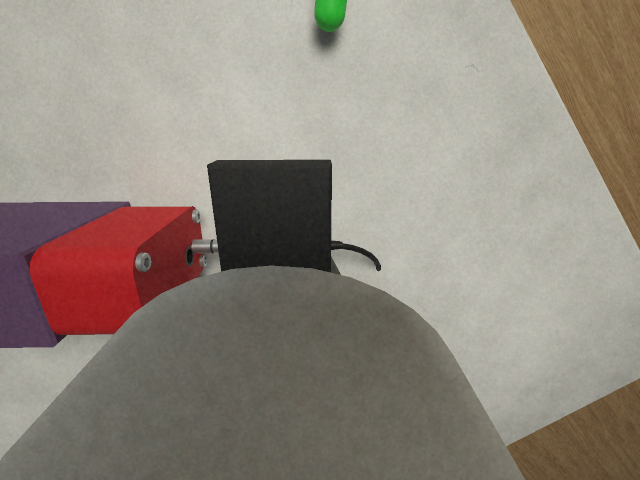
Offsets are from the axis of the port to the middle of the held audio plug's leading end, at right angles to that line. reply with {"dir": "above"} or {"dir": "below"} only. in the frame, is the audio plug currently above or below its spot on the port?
{"dir": "above"}

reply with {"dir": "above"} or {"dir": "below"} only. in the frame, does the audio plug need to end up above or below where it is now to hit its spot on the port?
{"dir": "below"}

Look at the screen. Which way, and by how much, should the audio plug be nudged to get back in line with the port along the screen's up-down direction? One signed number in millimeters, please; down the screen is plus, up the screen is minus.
+4.4 mm

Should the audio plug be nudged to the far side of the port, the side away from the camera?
Yes

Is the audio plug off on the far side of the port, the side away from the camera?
No
